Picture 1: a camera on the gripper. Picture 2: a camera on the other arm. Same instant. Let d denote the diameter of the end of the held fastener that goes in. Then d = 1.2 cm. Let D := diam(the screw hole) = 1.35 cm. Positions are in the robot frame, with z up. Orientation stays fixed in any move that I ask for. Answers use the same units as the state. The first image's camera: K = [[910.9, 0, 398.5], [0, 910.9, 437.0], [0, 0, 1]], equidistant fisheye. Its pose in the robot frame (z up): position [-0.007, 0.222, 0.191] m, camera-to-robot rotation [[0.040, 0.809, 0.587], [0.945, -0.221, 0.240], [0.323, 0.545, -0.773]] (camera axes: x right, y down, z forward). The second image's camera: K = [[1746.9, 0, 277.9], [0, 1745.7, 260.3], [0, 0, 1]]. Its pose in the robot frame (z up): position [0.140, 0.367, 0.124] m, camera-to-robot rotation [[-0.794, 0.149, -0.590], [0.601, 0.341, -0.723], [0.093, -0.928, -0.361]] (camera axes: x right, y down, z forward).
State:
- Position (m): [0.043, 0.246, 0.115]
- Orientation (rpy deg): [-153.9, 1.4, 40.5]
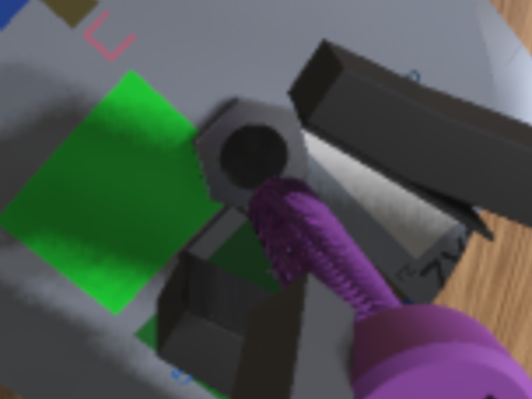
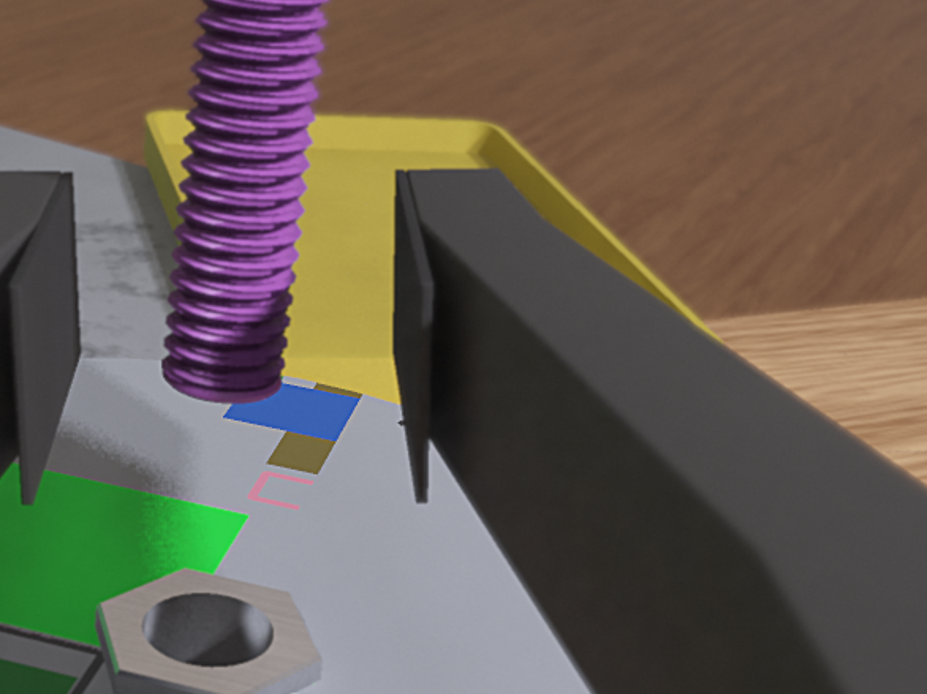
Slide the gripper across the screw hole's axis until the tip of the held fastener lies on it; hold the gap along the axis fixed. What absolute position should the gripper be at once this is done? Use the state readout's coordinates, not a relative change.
[0.042, 0.246, 0.115]
